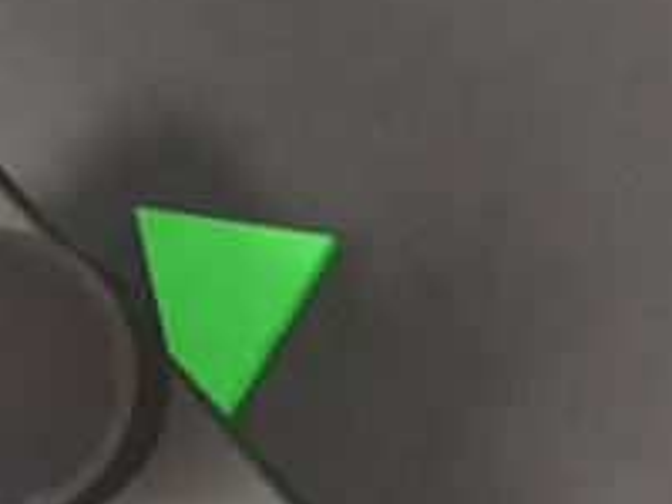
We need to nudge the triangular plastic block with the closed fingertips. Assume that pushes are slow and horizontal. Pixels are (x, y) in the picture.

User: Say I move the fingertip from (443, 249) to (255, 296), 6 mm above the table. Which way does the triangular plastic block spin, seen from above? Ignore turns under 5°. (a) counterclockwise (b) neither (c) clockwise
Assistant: a
